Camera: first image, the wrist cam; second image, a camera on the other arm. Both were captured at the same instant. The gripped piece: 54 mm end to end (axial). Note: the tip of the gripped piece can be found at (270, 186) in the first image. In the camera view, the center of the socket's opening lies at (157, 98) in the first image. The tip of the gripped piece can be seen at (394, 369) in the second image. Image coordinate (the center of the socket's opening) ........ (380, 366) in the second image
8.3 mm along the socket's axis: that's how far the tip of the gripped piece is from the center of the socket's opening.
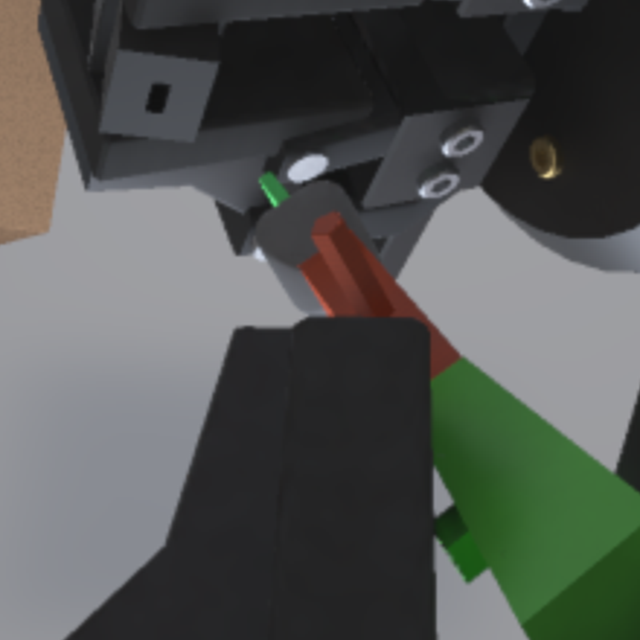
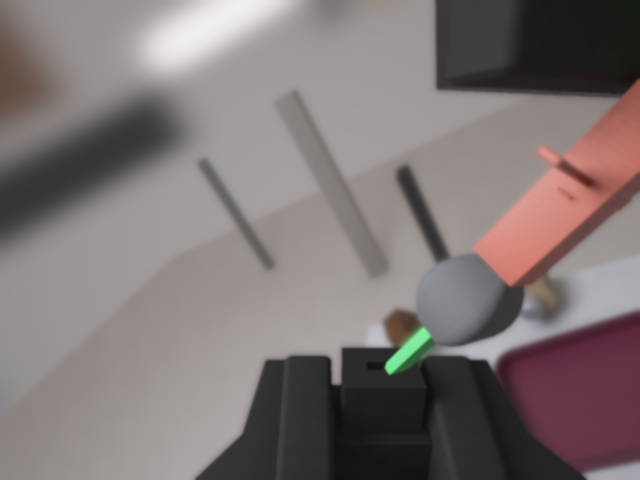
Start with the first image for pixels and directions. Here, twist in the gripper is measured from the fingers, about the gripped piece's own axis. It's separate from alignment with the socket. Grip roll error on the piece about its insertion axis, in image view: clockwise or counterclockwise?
counterclockwise
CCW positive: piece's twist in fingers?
+27°
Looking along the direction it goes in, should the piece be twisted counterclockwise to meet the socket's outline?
No.
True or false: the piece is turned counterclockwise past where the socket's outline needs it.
True
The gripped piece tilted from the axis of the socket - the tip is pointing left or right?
left
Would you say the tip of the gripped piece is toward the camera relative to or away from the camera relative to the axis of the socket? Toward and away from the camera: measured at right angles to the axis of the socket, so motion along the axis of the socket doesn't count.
away
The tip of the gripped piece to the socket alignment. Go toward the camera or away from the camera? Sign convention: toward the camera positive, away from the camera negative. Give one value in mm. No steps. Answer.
3
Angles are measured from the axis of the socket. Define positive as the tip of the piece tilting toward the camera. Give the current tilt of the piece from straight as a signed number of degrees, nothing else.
-29
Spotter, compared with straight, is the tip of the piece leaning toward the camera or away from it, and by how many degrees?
Away from the camera, 29°
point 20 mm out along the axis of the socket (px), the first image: (148, 290)
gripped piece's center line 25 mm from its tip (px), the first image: (381, 326)
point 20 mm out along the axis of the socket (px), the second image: (390, 241)
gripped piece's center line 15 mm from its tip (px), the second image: (486, 282)
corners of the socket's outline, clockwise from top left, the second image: (366, 362), (393, 362), (395, 370), (367, 370)
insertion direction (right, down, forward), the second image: [0.00, 0.92, 0.38]
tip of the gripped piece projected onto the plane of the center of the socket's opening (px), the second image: (389, 422)
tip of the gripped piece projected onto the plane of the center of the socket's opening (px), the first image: (267, 114)
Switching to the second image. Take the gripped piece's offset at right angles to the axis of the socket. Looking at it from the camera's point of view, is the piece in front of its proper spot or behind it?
front
